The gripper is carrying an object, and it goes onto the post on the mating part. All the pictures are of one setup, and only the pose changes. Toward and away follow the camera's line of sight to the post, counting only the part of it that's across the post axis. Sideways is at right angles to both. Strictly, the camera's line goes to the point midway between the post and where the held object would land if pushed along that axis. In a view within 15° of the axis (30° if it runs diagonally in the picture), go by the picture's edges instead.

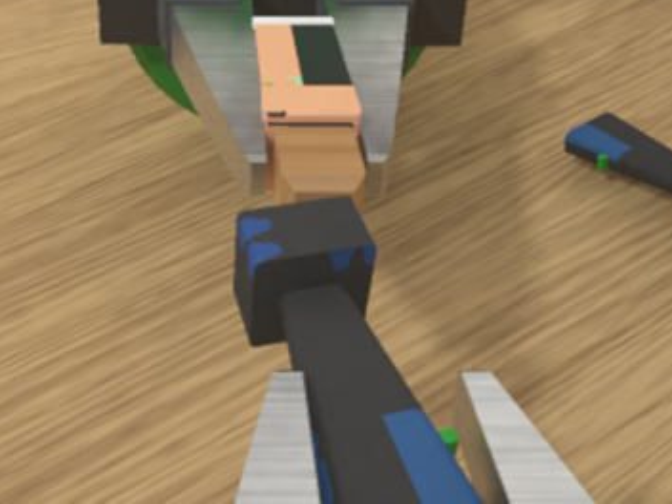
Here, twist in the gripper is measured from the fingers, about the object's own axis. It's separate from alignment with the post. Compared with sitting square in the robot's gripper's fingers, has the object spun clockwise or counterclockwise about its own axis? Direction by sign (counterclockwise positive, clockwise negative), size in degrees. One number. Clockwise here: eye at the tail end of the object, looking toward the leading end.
-1
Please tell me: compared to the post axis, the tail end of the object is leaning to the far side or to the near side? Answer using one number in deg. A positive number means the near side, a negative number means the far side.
-10
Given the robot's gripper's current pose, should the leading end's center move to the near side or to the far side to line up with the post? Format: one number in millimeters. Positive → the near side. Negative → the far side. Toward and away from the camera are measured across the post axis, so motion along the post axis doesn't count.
-1.1
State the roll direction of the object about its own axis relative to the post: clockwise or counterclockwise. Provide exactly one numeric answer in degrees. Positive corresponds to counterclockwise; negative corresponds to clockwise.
0
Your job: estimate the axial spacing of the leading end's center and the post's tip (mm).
6.9

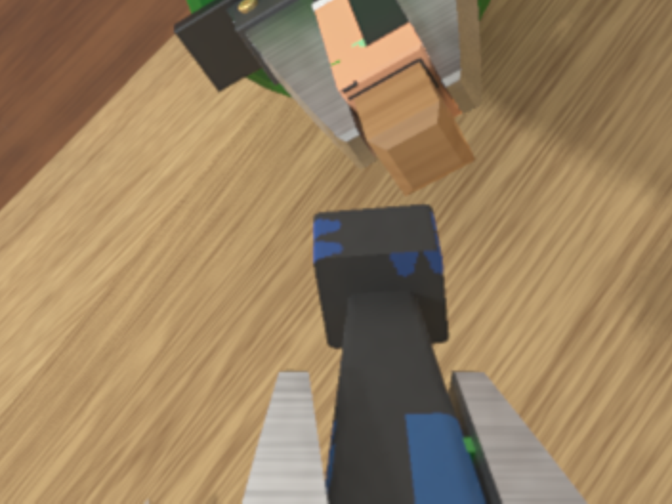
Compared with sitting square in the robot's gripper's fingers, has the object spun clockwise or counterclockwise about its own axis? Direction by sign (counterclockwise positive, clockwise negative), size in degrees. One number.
11
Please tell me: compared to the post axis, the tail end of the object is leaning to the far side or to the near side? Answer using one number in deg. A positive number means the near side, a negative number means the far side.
-1
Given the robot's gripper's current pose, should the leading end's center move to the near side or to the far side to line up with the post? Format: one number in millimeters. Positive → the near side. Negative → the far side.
4.1
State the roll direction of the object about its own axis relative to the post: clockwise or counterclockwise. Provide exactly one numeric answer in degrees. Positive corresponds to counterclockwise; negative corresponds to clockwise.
-23
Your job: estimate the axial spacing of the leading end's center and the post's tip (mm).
13.4

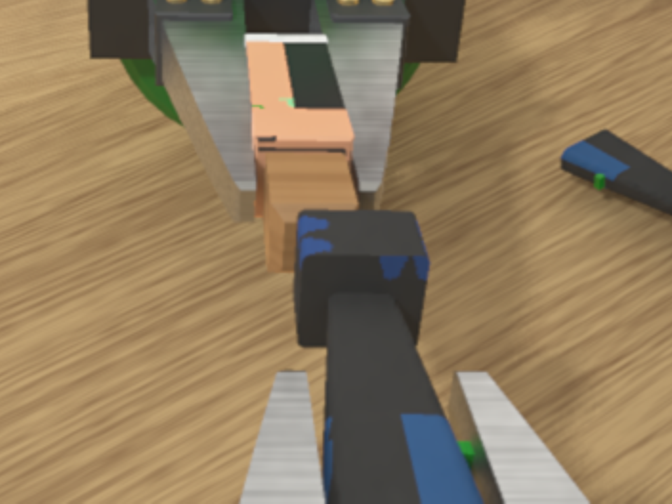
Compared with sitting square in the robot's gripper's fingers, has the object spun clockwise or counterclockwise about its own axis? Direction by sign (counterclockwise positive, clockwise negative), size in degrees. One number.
0
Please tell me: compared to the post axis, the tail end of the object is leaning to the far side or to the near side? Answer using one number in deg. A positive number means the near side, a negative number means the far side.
-2
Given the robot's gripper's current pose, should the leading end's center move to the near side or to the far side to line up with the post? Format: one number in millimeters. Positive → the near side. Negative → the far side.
1.6
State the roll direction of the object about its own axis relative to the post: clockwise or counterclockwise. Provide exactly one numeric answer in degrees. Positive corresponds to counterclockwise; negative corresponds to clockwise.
1
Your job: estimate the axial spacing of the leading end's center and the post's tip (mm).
1.3

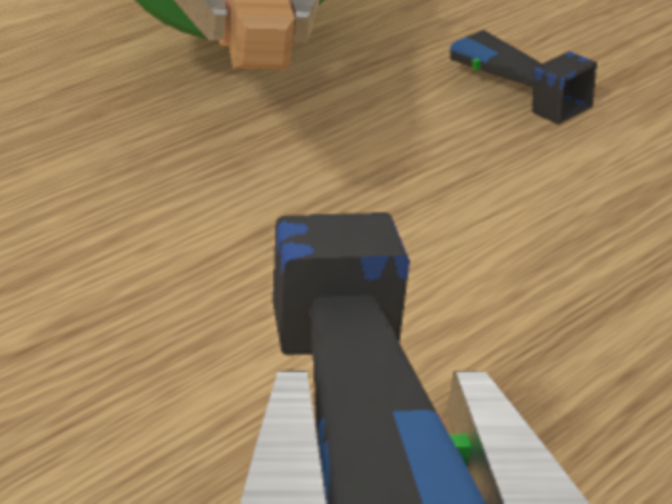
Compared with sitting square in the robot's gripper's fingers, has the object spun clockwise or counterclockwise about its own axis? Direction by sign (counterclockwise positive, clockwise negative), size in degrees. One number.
0
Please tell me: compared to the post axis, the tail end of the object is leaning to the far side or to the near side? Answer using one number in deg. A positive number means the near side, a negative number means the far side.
0
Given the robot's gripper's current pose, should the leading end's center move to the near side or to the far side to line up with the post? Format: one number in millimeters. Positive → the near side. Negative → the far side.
2.6
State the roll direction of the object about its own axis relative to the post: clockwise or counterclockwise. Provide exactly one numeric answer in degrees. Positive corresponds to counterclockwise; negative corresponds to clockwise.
3
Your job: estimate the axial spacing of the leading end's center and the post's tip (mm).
69.9
